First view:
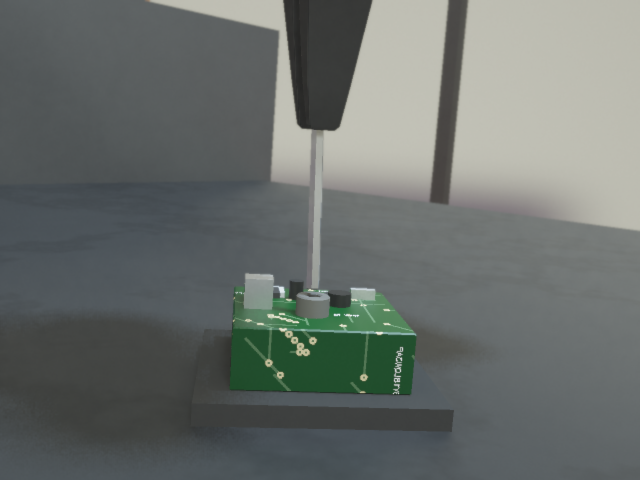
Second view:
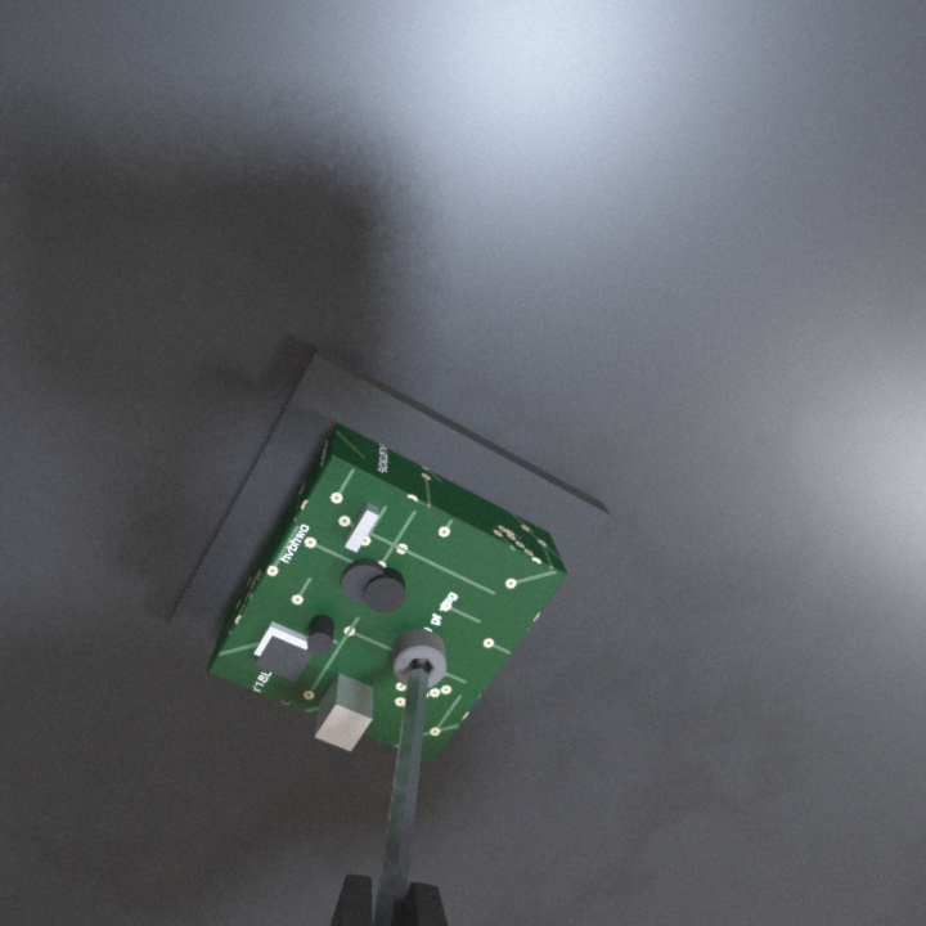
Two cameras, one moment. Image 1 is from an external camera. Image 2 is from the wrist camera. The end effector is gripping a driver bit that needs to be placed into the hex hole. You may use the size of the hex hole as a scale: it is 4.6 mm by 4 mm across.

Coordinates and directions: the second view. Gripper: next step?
Swing the driver bit's tail end 6° right and 2° to the far side, pivoting on its tip. Twist it 15° clockwise, as seen from its tail end. Then guide it straight in.
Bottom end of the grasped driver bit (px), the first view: (312, 288)
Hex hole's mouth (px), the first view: (313, 295)
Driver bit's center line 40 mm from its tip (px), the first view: (317, 143)
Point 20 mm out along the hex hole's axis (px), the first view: (318, 223)
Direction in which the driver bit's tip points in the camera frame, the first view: [-0.03, 1.00, 0.04]
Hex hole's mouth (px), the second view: (420, 669)
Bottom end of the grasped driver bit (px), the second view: (418, 676)
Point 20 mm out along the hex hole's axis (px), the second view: (425, 753)
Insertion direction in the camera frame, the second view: [-0.09, -0.37, 0.92]
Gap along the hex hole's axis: 1.7 mm
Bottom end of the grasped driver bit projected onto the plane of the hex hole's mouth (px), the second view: (418, 670)
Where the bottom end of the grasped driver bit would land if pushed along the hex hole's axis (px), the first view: (312, 294)

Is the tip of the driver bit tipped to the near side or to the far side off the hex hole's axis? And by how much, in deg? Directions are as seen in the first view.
Near side, 6°

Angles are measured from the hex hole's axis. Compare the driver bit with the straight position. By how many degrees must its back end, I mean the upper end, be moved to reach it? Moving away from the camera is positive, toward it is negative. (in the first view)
-6°
